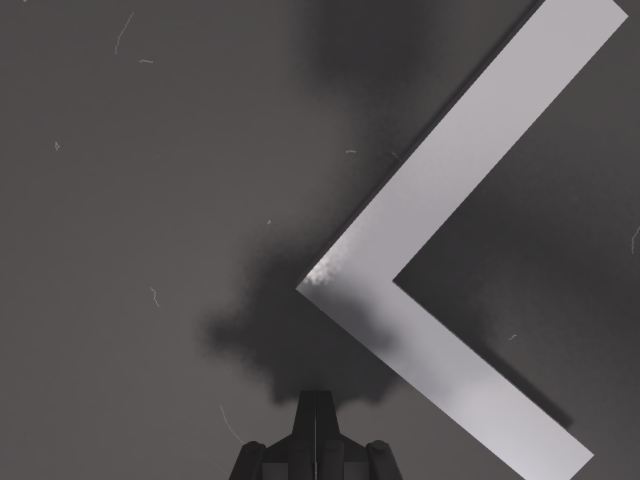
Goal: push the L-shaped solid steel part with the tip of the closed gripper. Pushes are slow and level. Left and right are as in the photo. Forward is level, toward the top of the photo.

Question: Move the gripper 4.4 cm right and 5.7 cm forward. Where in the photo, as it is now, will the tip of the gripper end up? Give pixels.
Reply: (423, 278)

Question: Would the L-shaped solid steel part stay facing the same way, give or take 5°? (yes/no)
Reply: yes
